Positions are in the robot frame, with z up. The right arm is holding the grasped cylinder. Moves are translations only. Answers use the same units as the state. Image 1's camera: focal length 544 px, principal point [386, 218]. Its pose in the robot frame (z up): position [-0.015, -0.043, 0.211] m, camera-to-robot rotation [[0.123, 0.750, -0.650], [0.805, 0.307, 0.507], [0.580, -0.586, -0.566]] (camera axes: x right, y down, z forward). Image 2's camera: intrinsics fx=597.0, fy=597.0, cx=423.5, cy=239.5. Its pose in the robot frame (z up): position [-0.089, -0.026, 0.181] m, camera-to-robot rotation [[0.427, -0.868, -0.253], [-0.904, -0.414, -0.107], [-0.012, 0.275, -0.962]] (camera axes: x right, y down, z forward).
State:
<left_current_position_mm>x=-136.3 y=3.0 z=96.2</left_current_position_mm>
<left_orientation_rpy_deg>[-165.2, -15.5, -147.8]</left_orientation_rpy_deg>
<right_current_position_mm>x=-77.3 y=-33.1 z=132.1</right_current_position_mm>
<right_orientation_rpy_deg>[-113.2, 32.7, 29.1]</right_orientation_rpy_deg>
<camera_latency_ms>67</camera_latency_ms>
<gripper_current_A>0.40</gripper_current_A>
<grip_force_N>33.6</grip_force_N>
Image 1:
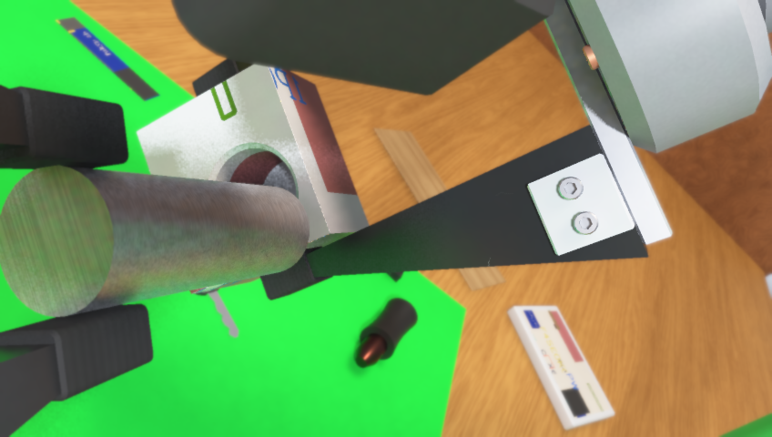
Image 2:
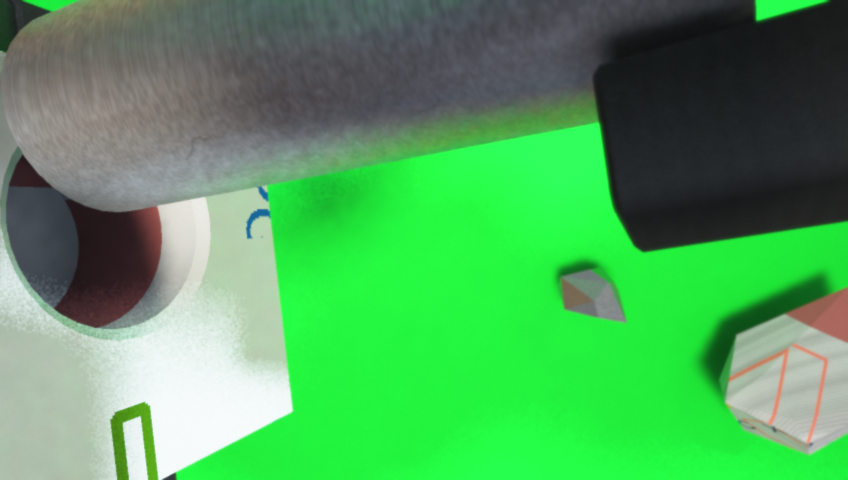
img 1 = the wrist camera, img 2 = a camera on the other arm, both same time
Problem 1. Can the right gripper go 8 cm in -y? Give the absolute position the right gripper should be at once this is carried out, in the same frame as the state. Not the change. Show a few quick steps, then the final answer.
Now at x=-77.3 y=-33.1 z=132.1
Move by x=0.0 y=-80.0 z=0.0
x: -77.3 + 0.0 = -77.3
y: -33.1 - 80.0 = -113.1
z: 132.1 + 0.0 = 132.1
So: x=-77.3 y=-113.1 z=132.1

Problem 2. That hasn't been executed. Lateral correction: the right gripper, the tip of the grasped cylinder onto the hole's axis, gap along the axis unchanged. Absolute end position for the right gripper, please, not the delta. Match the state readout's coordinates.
x=-87.1 y=-41.4 z=130.8
